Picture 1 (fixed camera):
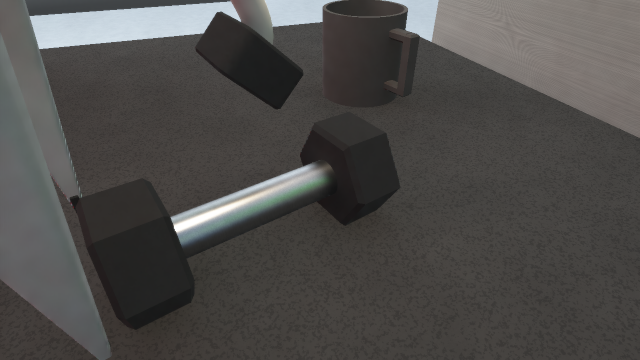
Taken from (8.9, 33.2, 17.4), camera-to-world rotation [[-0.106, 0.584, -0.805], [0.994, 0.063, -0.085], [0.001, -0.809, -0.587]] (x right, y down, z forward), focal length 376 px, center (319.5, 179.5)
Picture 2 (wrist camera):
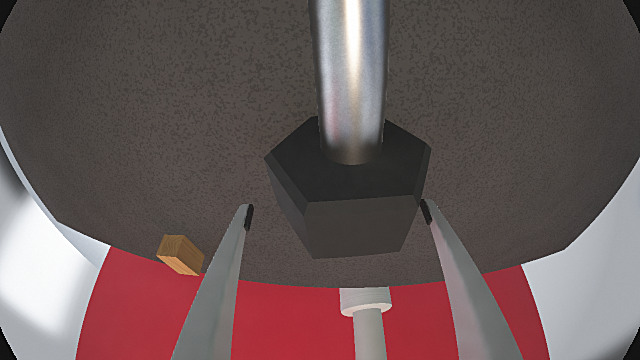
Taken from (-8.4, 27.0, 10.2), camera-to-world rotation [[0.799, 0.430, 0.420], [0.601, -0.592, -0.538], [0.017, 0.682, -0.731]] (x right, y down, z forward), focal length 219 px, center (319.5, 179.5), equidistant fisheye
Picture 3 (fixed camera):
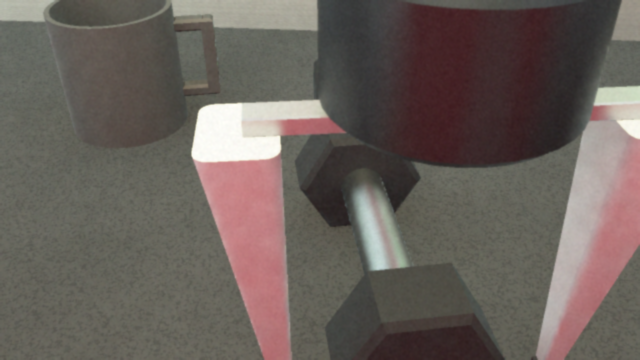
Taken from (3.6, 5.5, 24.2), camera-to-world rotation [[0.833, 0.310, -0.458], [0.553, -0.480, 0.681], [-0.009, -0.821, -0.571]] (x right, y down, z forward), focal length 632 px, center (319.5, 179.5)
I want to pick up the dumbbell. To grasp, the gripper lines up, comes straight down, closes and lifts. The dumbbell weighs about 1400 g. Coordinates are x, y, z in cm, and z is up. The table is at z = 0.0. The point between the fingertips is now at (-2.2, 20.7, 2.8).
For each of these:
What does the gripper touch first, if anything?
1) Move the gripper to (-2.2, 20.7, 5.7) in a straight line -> Nothing
